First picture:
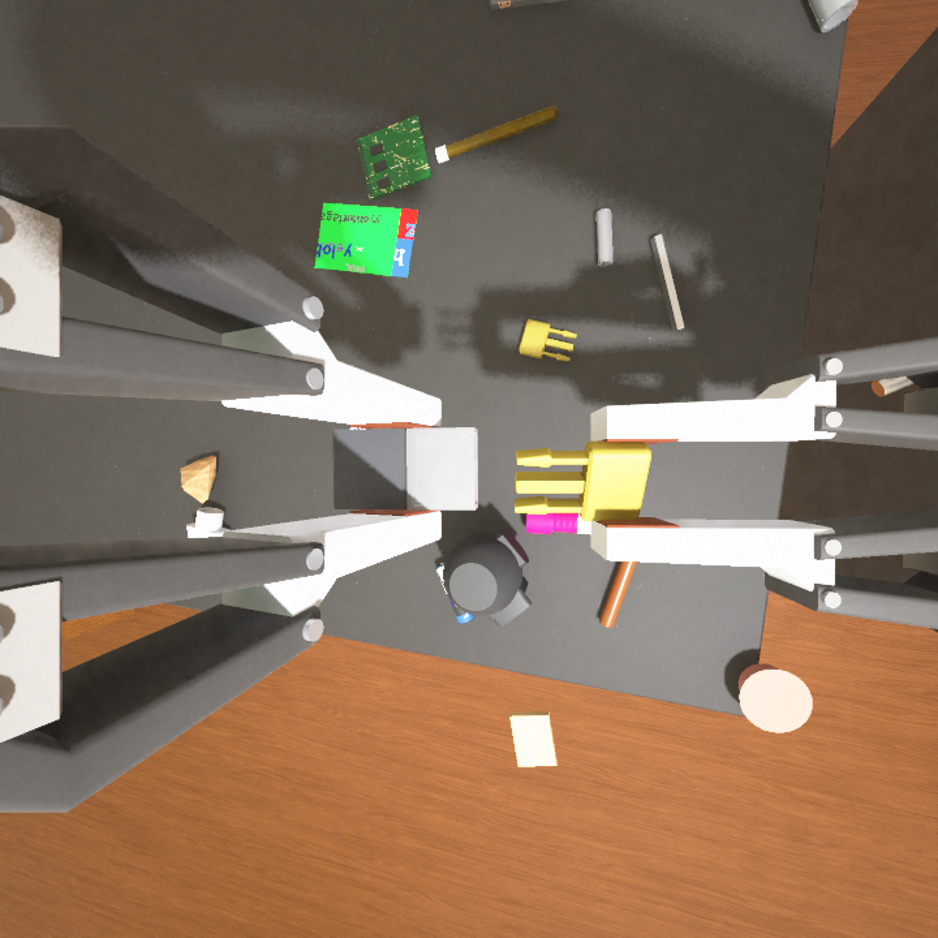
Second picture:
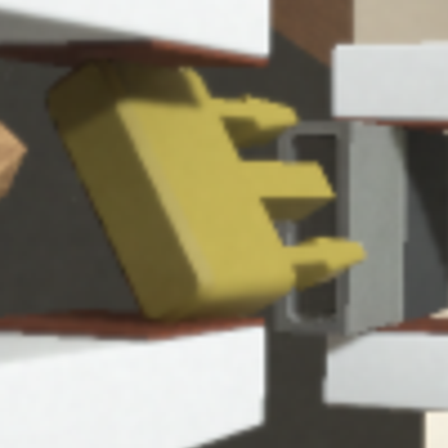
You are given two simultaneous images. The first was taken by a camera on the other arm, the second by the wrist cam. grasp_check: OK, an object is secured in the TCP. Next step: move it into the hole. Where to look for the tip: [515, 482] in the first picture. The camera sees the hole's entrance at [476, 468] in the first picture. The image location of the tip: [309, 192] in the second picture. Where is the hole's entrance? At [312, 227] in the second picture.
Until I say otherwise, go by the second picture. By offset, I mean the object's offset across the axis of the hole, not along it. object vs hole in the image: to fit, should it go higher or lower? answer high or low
low
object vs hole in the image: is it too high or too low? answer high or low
high
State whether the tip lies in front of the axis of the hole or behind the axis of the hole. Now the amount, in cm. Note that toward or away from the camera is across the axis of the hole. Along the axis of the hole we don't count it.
0.48 cm in front
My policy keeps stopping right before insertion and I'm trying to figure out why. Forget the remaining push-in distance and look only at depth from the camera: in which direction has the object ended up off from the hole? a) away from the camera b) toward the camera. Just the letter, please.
b
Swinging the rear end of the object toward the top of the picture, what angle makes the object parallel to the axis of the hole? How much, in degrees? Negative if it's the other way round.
0
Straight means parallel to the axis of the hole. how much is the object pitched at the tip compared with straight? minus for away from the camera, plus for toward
+5°
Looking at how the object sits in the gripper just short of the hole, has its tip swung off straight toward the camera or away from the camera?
Its tip has swung 5° toward the camera.
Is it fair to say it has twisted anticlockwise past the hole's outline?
Yes
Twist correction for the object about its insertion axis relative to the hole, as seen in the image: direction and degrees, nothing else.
clockwise 30°
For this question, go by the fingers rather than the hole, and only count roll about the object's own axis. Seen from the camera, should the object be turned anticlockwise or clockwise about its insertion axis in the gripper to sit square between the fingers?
Clockwise
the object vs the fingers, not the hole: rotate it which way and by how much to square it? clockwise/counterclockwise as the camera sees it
clockwise, 30°
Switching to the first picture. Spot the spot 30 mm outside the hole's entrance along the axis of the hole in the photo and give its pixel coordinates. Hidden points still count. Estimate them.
[568, 468]
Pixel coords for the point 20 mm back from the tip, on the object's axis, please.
[579, 482]
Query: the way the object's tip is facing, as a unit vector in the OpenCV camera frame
[-1.00, 0.00, 0.04]
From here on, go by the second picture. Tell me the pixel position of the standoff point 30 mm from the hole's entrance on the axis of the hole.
[211, 232]
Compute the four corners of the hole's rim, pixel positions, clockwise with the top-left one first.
[289, 133], [338, 133], [336, 322], [286, 320]
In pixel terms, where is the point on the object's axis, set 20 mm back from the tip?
[224, 191]
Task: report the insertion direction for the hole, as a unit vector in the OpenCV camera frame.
[0.33, 0.01, 0.94]
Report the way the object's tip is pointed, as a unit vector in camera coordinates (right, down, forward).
[0.42, 0.01, 0.91]
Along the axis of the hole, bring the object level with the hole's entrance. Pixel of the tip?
[348, 193]
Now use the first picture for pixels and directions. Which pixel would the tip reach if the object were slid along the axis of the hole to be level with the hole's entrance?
[474, 482]
